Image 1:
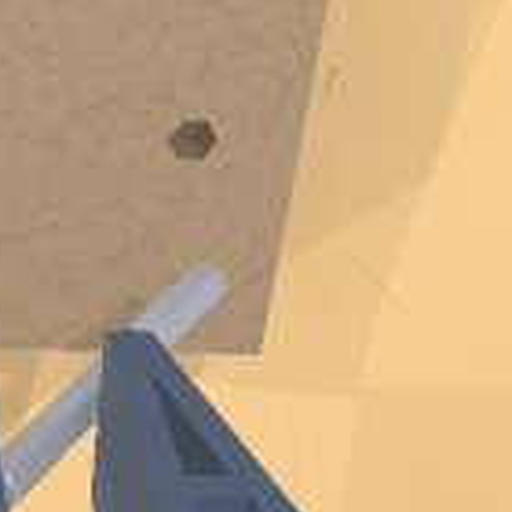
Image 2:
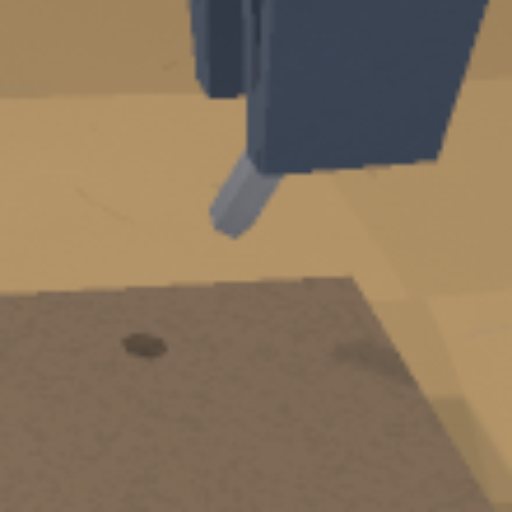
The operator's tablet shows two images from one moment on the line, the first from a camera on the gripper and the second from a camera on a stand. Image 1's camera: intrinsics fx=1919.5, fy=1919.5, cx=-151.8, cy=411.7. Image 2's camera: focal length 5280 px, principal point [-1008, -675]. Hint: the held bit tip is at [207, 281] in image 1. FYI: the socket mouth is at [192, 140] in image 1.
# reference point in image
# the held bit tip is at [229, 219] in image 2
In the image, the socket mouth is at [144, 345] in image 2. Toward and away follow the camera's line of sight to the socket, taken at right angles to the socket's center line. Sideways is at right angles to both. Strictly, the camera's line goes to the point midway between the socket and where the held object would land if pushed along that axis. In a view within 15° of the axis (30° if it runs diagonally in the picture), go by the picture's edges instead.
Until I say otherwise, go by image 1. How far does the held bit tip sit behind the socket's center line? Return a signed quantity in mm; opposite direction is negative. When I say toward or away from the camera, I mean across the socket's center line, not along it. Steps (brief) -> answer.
Image 1: tip at [207, 281], socket at [192, 140]
Image 2: tip at [229, 219], socket at [144, 345]
Let g be the gap along the axis, d the offset away from image 1's camera, and s the offset to the right in image 1
s ≈ -2.7 mm
In image 1 it looks 12.0 mm out along the axis: 0.49 g + 0.87 d + 0.01 s = 12.0
In image 2 it looks 12.3 mm out along the axis: 0.85 g + 0.36 d + 0.39 s = 12.3
Solving: g = 12.9 mm, d = 6.5 mm
Final answer: +6.5
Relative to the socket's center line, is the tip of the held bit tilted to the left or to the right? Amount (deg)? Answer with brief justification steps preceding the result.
Tip at [207, 281]
30 mm back along its center line: [37, 447]
If it were straight, that would be at [273, 490]
The difference has a component of 211.3 px to the left
At about 13.3 px/mm, that's 211.3 / 13.3 = 15.9 mm
Its tail end leans asin(15.9 / 30) = 32° that way, so its tip points to the right
Final answer: Right, 32 degrees
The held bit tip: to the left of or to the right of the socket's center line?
Left
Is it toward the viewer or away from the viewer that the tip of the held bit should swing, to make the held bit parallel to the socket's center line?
Toward
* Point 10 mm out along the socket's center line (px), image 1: [211, 193]
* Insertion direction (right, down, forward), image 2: [0.00, 0.93, 0.37]
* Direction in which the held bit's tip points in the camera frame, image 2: [-0.06, 0.55, 0.83]
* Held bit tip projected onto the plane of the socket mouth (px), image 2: [218, 340]
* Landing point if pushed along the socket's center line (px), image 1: [184, 208]
